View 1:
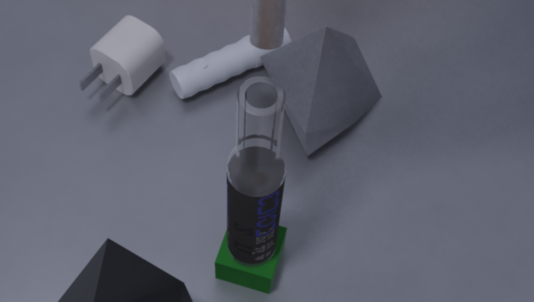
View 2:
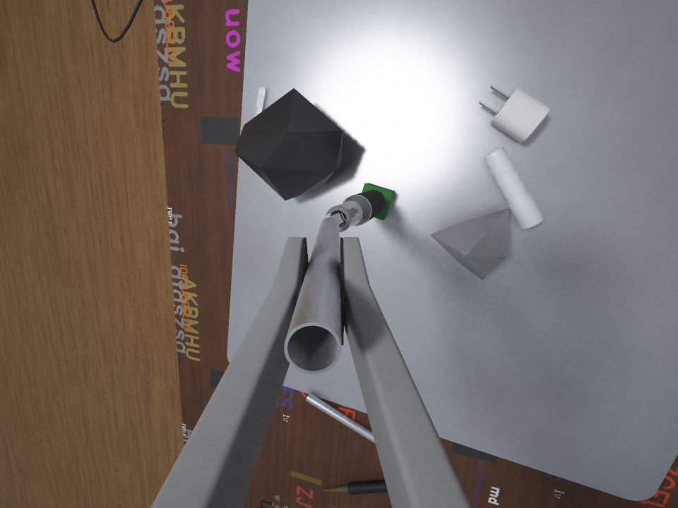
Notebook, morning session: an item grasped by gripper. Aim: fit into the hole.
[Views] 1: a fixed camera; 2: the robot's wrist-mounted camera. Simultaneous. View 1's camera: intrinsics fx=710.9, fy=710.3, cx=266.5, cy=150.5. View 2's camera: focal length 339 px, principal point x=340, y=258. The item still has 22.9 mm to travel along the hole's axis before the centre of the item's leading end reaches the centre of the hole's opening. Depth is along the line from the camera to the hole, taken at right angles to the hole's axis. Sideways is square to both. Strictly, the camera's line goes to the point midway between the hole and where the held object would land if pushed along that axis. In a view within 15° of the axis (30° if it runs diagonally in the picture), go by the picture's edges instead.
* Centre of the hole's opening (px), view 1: x=261, y=95
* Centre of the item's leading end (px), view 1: x=266, y=40
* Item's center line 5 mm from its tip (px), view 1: x=267, y=25
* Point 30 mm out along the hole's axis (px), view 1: x=265, y=30
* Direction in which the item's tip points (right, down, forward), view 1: [-0.06, 0.74, 0.67]
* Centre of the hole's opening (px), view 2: x=337, y=219
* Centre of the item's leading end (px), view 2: x=329, y=226
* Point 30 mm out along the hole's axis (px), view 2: x=320, y=227
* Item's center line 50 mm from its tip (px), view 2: x=326, y=250
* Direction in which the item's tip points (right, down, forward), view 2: [-0.01, -0.26, 0.97]
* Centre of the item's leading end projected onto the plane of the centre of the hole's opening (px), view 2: x=342, y=220
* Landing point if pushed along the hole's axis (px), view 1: x=263, y=88
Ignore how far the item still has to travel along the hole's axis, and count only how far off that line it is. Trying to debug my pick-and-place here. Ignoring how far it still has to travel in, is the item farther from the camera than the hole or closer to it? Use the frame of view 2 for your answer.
Closer
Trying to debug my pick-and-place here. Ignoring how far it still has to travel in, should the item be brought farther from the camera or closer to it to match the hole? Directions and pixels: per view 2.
Farther
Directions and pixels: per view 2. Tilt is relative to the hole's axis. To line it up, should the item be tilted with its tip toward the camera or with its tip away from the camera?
Tilt it 14° with its tip toward the camera.
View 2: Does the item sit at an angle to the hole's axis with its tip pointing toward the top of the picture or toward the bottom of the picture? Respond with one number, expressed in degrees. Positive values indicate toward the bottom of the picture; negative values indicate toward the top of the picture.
-8
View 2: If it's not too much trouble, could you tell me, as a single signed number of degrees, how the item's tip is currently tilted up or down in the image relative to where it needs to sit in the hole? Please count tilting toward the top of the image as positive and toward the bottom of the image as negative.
+8°
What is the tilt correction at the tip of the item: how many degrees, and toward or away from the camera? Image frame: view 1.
16° away from the camera
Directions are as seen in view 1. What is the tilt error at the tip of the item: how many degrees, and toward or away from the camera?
16° toward the camera
